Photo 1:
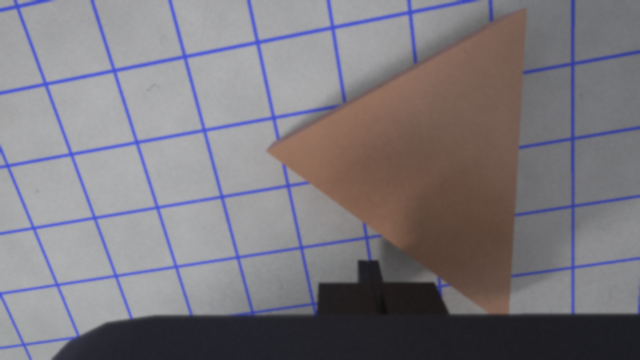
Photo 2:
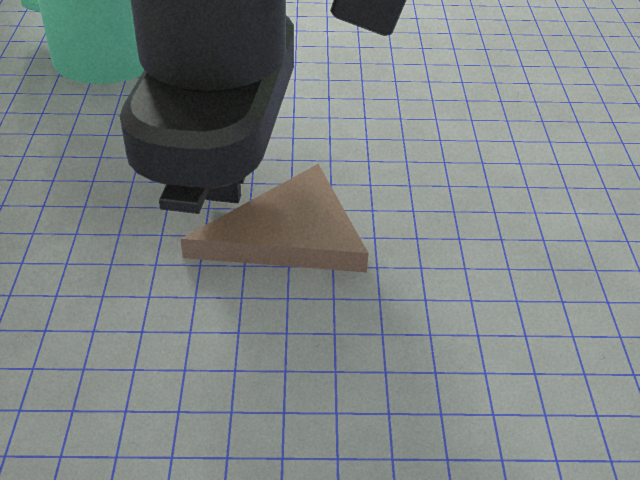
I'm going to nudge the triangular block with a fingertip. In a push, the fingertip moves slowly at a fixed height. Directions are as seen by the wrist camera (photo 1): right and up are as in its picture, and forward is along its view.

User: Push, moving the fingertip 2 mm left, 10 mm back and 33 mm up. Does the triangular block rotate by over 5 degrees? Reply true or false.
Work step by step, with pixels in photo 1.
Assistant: The push goes from [367, 283] to [363, 178].
In photo 1, it goes mostly up.
The center of mass is at [427, 168].
The push's line passes left of the center of mass.
Pushing up, left of the center of mass, turns it clockwise.
Answer: true

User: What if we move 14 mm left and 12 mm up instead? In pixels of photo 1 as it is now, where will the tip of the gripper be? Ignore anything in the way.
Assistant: [322, 246]

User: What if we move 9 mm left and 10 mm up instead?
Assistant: [339, 252]
